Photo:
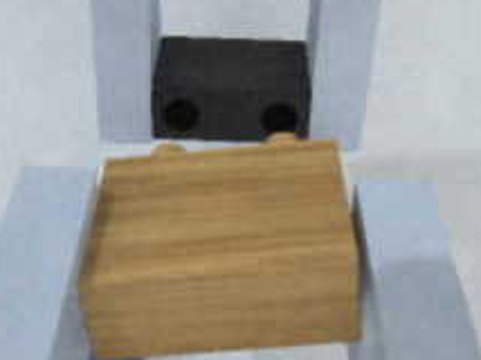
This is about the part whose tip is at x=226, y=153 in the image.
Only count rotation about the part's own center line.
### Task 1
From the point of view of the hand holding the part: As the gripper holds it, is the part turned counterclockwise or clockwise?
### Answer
Counterclockwise
